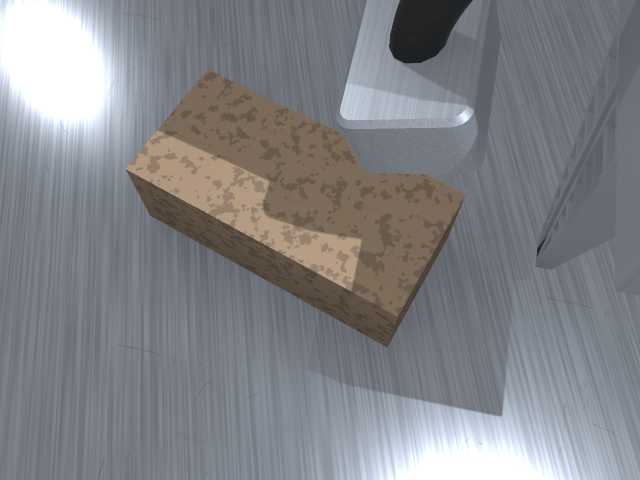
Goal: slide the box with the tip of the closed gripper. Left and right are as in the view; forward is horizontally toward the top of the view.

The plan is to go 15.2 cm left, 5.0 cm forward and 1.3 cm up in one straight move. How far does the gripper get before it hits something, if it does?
About 3.1 cm
